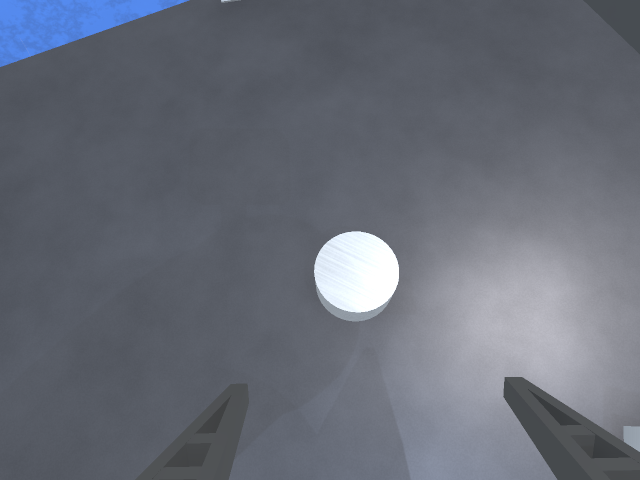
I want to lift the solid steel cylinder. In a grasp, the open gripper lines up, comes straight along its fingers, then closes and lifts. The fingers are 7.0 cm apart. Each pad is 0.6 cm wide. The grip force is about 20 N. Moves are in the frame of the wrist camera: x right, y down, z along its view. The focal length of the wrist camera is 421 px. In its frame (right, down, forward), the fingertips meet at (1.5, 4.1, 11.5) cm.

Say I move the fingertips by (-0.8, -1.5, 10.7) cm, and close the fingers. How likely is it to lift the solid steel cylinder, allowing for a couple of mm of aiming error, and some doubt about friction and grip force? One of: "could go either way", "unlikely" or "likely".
could go either way
